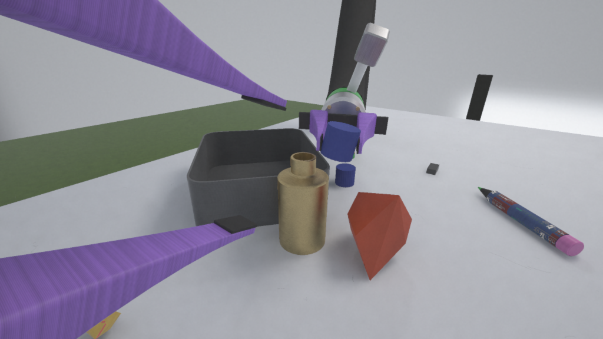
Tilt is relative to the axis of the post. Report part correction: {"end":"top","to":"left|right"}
{"end":"top","to":"left"}

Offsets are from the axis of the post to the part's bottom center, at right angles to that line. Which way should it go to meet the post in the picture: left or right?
Left

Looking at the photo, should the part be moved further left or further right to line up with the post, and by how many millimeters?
Further left, 31.5 mm
